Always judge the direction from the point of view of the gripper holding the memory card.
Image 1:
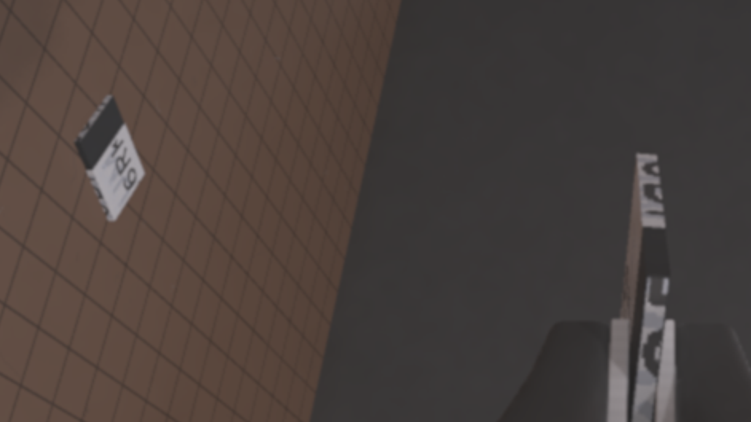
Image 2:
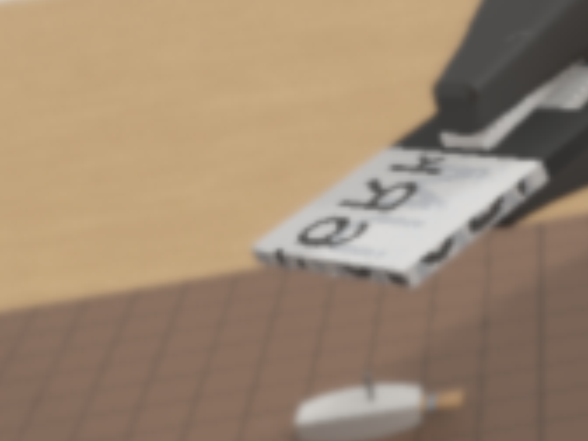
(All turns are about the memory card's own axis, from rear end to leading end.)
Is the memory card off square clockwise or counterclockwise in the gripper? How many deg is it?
clockwise, 5°
